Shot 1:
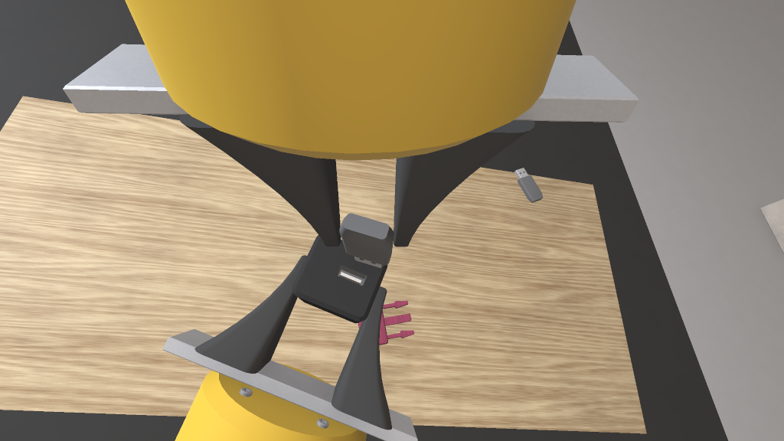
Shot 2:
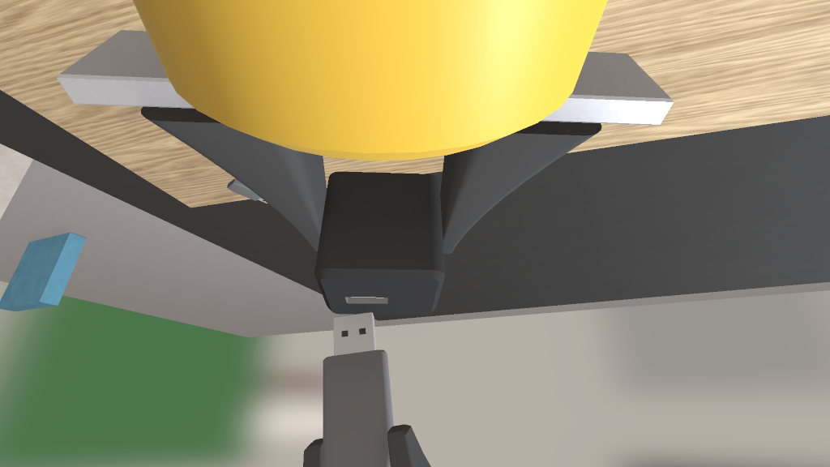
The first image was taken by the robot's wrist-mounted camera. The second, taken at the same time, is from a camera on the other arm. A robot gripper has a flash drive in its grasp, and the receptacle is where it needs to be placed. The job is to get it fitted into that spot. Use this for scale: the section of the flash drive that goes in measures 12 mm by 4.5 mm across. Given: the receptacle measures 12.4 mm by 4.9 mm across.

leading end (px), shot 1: (369, 259)
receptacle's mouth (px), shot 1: (351, 275)
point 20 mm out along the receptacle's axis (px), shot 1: (353, 267)
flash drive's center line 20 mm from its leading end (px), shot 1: (368, 246)
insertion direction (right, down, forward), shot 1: [-0.14, 0.30, 0.94]
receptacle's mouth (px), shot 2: (367, 300)
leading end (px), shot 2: (354, 316)
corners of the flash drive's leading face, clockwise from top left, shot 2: (333, 316), (372, 311), (374, 316), (336, 321)
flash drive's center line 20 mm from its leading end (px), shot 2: (357, 384)
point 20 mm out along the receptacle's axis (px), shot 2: (362, 371)
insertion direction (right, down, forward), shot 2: [-0.01, -0.84, 0.54]
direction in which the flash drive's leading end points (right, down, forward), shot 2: [-0.13, -0.85, 0.52]
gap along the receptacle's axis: 1.6 mm
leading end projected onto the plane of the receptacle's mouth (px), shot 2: (354, 311)
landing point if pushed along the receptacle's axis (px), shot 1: (369, 260)
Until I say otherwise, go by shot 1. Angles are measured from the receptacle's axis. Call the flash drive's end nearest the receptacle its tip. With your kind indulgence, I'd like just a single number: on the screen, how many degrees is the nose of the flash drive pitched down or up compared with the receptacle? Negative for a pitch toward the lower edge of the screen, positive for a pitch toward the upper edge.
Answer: -3°
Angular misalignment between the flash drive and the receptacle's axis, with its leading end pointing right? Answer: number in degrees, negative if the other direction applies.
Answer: 6
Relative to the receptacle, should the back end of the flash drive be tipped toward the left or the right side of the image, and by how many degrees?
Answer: Toward the right side, 6 degrees
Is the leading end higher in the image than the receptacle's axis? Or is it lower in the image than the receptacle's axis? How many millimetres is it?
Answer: higher, 6.9 mm
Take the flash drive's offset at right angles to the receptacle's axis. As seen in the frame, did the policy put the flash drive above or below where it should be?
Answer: Above
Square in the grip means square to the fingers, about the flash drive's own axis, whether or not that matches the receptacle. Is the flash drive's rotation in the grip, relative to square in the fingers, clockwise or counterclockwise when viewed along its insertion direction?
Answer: Clockwise
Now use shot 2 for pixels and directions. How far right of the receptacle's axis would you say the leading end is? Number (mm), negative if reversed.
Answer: -3.6
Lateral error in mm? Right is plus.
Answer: -3.6 mm
